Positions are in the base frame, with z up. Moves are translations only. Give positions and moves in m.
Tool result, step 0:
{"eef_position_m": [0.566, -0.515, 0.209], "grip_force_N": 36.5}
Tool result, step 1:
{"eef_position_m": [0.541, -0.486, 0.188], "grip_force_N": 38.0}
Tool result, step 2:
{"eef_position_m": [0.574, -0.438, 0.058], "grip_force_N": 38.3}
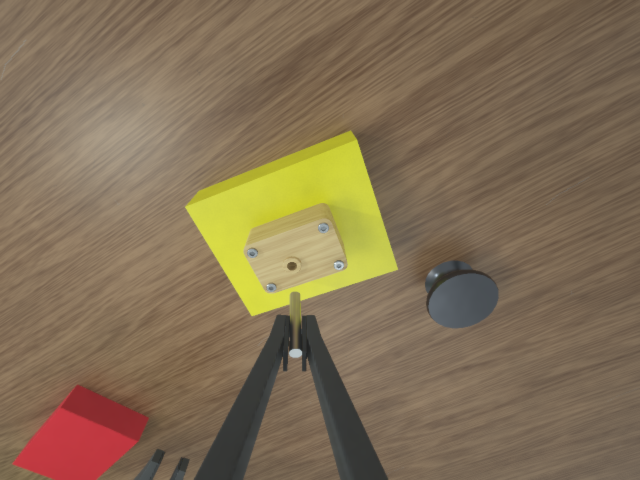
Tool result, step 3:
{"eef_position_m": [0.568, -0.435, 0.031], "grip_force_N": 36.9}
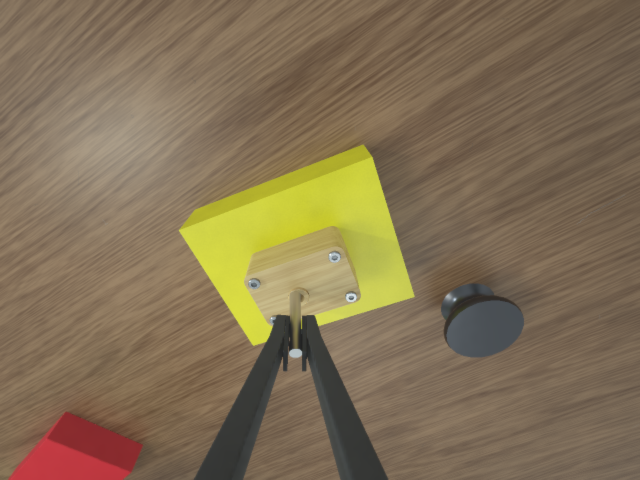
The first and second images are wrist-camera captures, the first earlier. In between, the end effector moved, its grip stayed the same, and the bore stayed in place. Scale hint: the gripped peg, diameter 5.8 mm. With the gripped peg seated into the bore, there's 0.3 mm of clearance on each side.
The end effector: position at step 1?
[0.541, -0.486, 0.188]
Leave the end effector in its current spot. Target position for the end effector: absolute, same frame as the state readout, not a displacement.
[0.568, -0.435, 0.031]
